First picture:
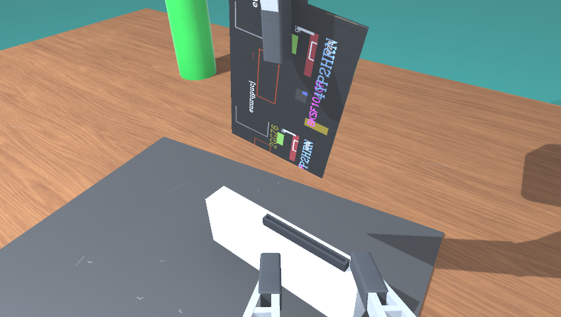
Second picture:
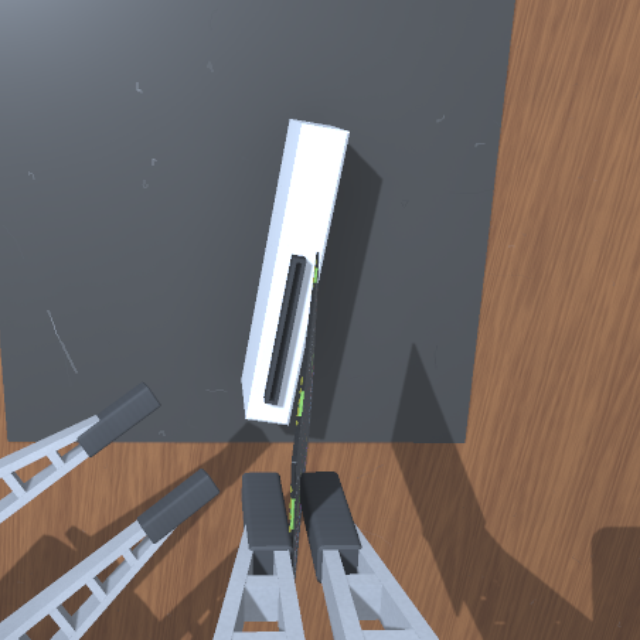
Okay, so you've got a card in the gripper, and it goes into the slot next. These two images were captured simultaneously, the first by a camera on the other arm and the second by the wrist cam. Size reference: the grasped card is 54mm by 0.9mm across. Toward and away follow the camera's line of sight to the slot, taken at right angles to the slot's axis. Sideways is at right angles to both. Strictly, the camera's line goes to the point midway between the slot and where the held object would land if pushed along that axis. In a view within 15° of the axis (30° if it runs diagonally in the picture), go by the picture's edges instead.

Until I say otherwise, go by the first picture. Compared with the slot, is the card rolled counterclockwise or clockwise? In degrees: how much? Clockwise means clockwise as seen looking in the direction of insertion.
10 deg counterclockwise
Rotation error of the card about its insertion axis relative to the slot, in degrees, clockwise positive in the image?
-10
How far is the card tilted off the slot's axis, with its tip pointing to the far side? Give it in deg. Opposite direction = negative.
16
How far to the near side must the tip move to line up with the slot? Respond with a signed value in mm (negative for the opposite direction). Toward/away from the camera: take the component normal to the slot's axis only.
11.4
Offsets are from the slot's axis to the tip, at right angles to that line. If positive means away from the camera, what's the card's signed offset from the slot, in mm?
+11.4 mm
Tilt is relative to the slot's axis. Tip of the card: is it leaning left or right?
Left.
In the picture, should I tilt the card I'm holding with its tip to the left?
No
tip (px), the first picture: (275, 154)
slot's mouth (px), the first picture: (303, 237)
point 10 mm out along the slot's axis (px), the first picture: (303, 225)
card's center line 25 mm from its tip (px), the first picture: (279, 121)
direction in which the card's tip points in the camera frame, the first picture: [-0.09, 0.61, 0.79]
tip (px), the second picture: (313, 332)
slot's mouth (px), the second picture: (285, 333)
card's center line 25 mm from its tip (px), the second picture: (308, 382)
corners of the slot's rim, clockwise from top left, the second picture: (296, 263), (301, 264), (274, 400), (269, 399)
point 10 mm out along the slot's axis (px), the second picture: (287, 342)
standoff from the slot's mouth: 50.8 mm
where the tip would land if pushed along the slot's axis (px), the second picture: (294, 287)
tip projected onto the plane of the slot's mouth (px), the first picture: (279, 223)
